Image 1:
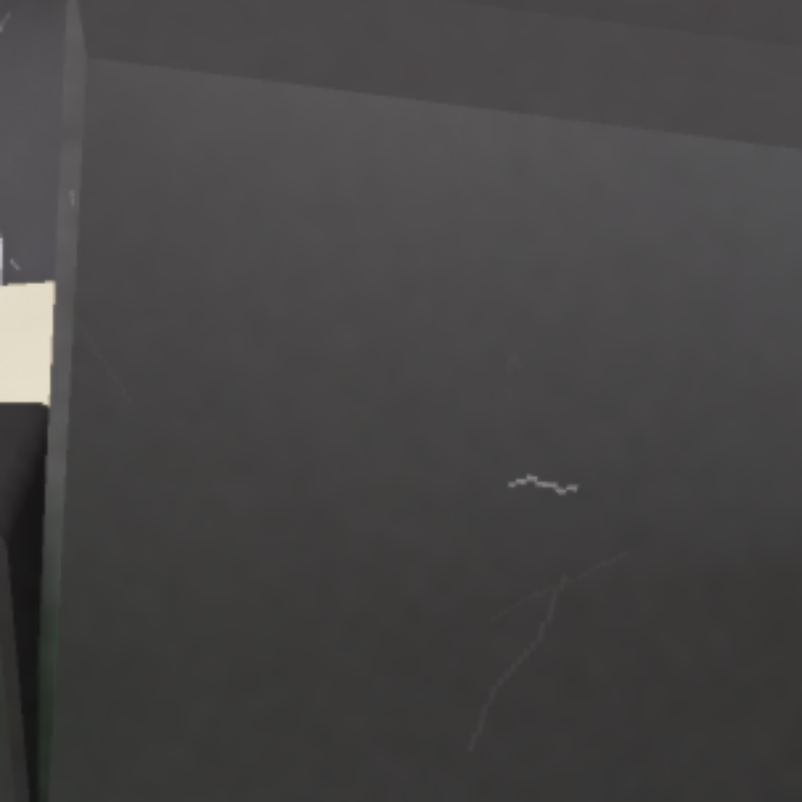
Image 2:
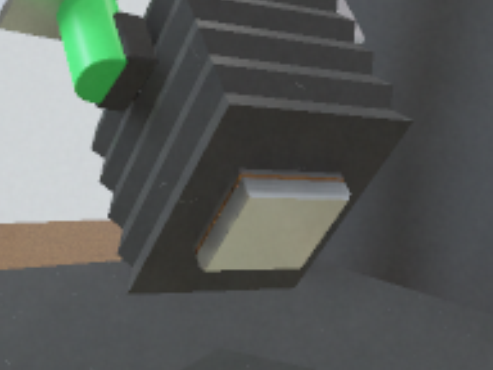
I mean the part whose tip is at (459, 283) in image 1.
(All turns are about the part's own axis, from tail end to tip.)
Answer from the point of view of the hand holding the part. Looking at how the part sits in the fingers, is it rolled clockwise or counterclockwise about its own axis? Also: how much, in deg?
7° clockwise
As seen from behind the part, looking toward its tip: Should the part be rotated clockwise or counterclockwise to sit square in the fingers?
Counterclockwise
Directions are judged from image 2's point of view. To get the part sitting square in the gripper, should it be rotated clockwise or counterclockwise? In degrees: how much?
7° clockwise
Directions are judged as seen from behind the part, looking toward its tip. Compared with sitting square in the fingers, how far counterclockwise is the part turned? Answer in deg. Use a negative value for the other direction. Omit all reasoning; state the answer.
-7
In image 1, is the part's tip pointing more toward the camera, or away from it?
Away
